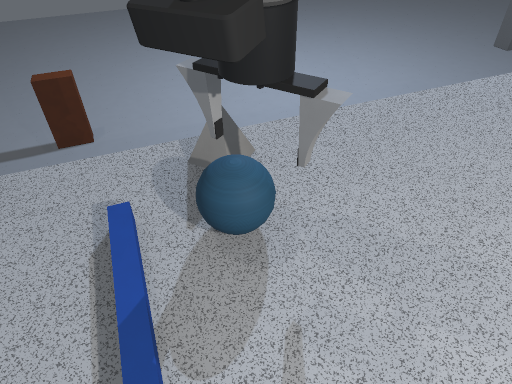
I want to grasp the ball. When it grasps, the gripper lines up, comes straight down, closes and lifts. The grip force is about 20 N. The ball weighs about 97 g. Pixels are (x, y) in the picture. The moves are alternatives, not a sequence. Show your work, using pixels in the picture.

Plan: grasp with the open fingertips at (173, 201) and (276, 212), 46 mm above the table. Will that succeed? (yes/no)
Way in: clear.
The fingers overlap it by 10 mm from their tips.
They meet a corner or a slope.
That's too steep for friction to hold.
Answer: no

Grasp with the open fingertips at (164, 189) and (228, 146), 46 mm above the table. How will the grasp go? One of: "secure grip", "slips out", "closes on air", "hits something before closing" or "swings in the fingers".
Way in: clear.
Between the pads: nothing. They close 4 mm to the side of it.
Answer: closes on air

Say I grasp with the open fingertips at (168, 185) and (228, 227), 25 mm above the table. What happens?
Way in: a finger hits the ball at (231, 198).
Answer: A finger hits the ball on the way in.

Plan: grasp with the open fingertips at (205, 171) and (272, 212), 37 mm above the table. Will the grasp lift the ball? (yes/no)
Way in: clear.
The fingers overlap it by 30 mm from their tips.
Width at the pads: 66 mm
Once gripped, the pads press on it about 10° from head-on.
Weight: about 97 g
Center of mass: (235, 194), 1 mm horizontally from the middle of where it's gripped
The pads can hold that.
Answer: yes

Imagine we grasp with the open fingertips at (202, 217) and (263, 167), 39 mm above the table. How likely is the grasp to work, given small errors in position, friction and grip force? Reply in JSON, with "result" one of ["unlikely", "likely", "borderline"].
Way in: clear.
The fingers overlap it by 29 mm from their tips.
Width at the pads: 66 mm
Once gripped, the pads press on it about 10° from head-on.
Weight: about 97 g
Center of mass: (235, 194), 1 mm horizontally from the middle of where it's gripped
The pads can hold that.
Answer: {"result": "likely"}

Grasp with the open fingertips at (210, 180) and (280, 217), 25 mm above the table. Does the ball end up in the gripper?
Way in: clear.
The fingers overlap it by 43 mm from their tips.
Width at the pads: 67 mm
Once gripped, the pads press on it about 10° from head-on.
Weight: about 97 g
Center of mass: (235, 194), 8 mm horizontally from the middle of where it's gripped
The pads can hold that.
Answer: Yes.
